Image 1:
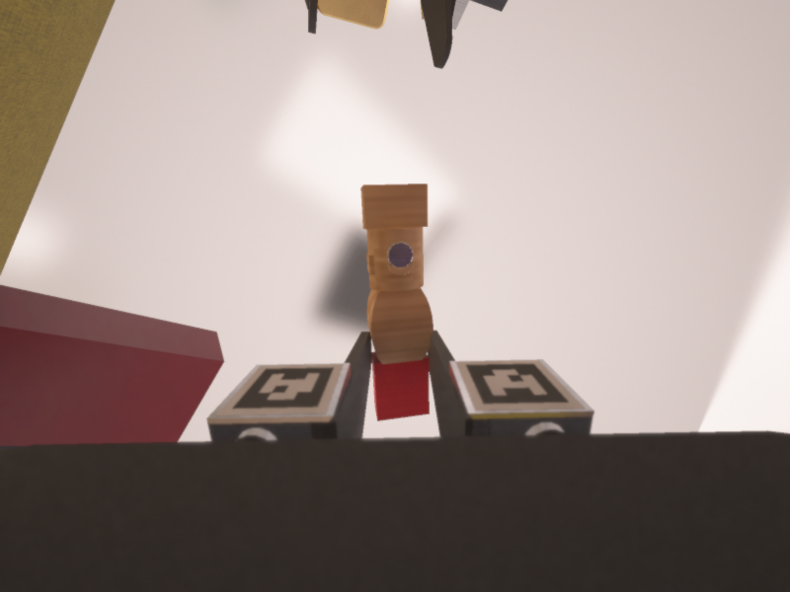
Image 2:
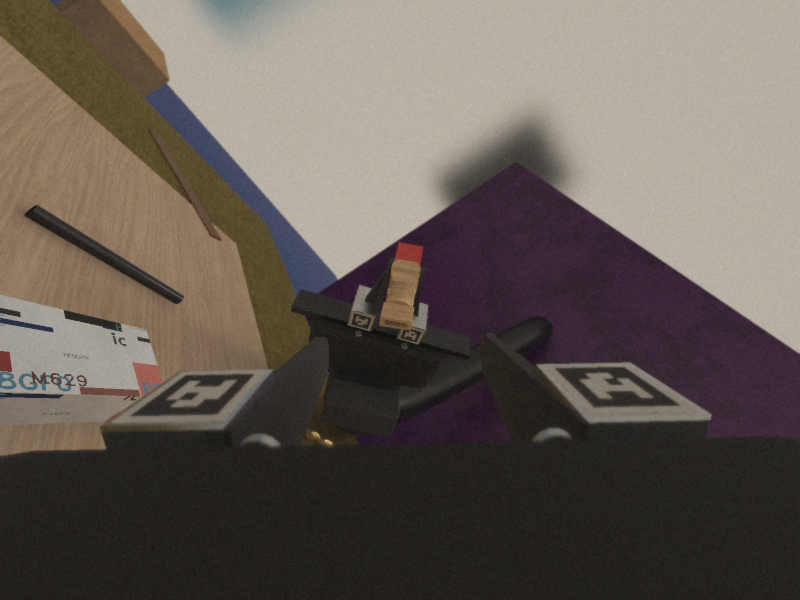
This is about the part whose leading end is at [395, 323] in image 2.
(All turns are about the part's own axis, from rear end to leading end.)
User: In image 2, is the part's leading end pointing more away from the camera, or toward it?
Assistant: toward
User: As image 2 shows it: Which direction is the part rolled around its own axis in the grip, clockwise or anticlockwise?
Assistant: anticlockwise
